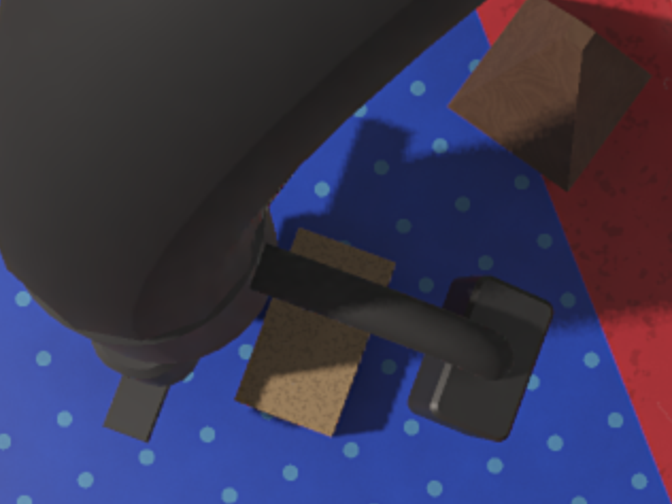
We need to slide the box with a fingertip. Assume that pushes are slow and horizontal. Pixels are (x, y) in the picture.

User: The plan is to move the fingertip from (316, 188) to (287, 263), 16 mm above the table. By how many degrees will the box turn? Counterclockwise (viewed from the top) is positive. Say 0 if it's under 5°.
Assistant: 12
